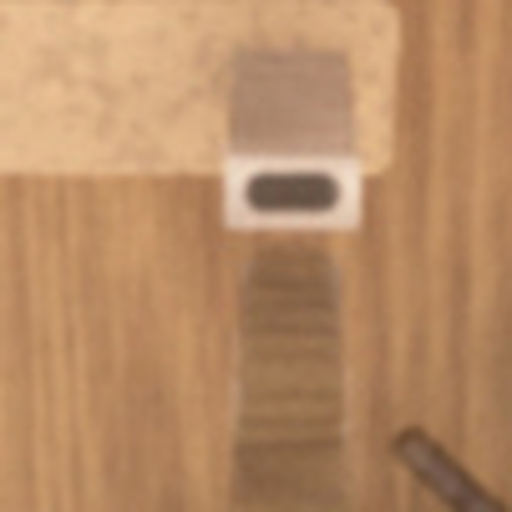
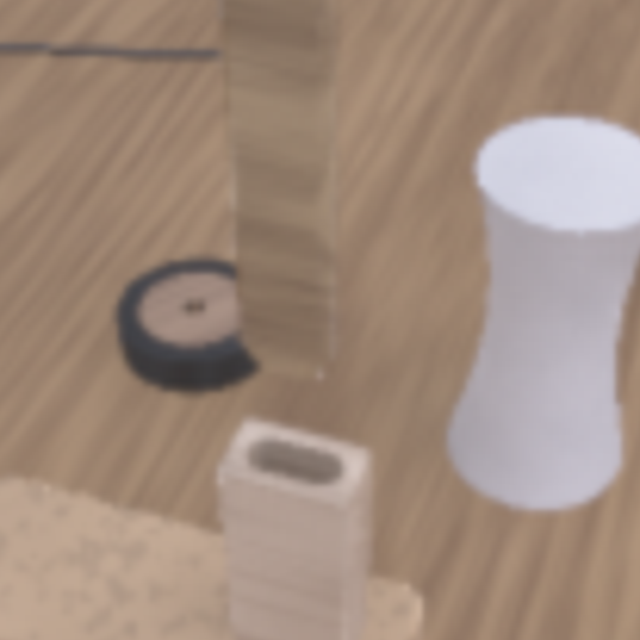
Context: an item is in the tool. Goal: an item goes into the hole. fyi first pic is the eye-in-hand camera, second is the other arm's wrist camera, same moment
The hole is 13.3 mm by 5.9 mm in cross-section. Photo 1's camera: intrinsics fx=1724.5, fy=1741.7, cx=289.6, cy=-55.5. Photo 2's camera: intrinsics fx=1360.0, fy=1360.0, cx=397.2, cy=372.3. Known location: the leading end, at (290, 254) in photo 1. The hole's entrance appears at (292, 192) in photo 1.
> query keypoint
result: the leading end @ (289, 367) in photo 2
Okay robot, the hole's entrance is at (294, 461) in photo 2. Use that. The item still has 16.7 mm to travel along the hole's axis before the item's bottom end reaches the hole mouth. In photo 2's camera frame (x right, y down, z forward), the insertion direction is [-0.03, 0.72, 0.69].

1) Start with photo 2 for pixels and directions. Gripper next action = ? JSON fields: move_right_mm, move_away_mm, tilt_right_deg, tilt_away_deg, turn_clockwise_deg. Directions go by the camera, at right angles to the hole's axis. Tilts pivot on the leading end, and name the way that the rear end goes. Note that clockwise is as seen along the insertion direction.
{"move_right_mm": 0.3, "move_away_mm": 0.0, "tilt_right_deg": 0, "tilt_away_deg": 0, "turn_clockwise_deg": 0}
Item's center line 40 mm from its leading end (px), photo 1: (290, 447)
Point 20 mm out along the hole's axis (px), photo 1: (292, 267)
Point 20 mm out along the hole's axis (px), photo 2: (291, 347)
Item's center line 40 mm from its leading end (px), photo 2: (280, 79)
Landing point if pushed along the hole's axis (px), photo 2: (292, 461)
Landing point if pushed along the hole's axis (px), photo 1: (290, 192)
